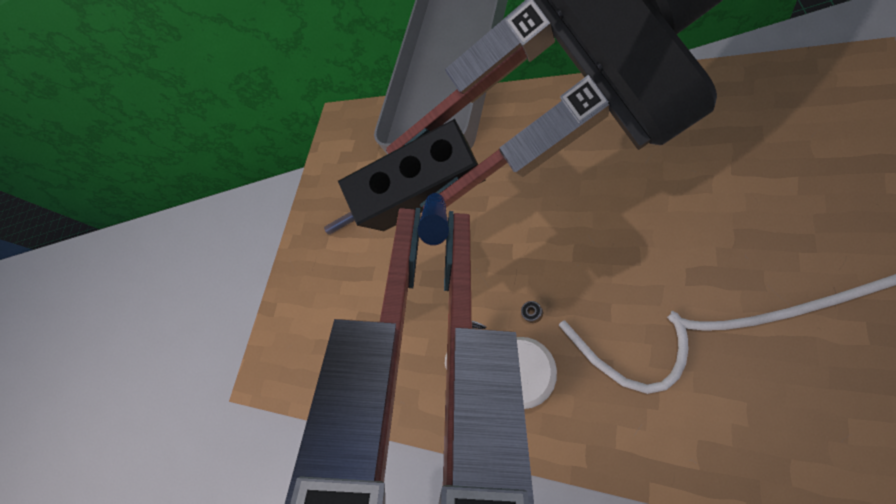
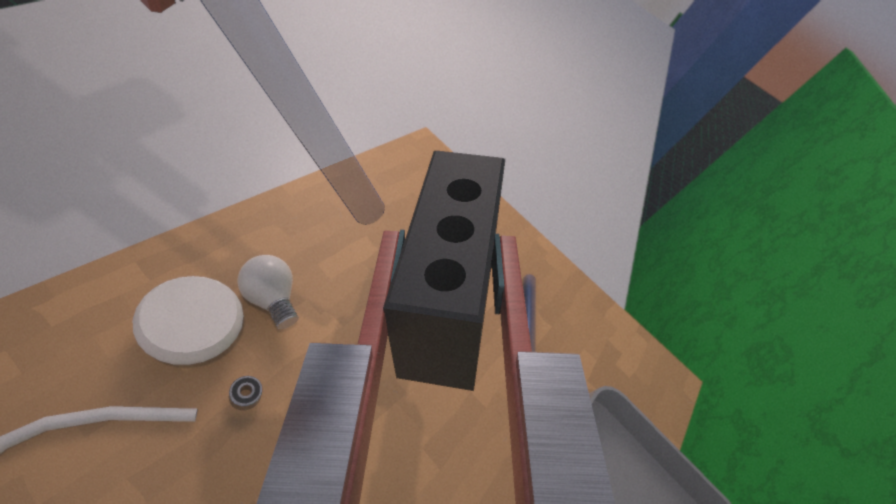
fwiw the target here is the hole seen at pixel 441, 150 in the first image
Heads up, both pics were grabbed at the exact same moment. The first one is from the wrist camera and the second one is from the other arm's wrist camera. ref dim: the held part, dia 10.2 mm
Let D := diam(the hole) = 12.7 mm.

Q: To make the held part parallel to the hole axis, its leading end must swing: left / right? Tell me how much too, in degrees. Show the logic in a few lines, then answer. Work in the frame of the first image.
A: Leading end at x=435, y=202
50 mm back along its center line: x=434, y=214
If it were straight, that would be at x=409, y=186
The difference has a component of 23.9 px right
At about 2.31 px/mm, that's 23.9 / 2.31 = 10.3 mm
Its rear end leans asin(10.3 / 50) = 12° that way, so its leading end points left
=> Right, 12 deg
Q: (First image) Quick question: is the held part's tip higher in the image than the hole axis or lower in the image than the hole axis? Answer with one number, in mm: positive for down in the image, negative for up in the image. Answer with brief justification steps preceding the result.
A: Leading end at x=435, y=202, hole at x=441, y=150
Gap along the axis ≈ 7.9 mm
Pushed straight in, it lands at x=438, y=204
Its miss has a component of 53.8 px down in the image
Scale that way ≈ 1.81 px/mm
Offset = 53.8 / 1.81 = 29.7 mm
=> 29.7
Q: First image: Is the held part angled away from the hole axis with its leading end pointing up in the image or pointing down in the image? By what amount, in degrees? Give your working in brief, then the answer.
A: Leading end at x=435, y=202
50 mm back along its center line: x=434, y=214
If it were straight, that would be at x=409, y=186
The difference has a component of 27.7 px down in the image
At about 2.38 px/mm, that's 27.7 / 2.38 = 11.6 mm
Its rear end leans asin(11.6 / 50) = 13° that way, so its leading end points up in the image
=> Up, 13 deg
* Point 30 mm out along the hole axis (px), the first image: x=428, y=134
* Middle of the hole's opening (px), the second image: x=445, y=274
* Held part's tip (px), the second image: x=370, y=213
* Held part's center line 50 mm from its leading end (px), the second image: x=277, y=71
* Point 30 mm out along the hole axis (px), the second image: x=445, y=201
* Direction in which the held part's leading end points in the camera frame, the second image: [0.30, 0.59, 0.74]
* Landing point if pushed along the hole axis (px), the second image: x=374, y=230
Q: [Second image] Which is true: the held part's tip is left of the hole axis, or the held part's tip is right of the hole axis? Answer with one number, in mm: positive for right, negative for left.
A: -20.9
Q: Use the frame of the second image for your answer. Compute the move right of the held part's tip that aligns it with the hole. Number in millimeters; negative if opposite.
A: 20.9
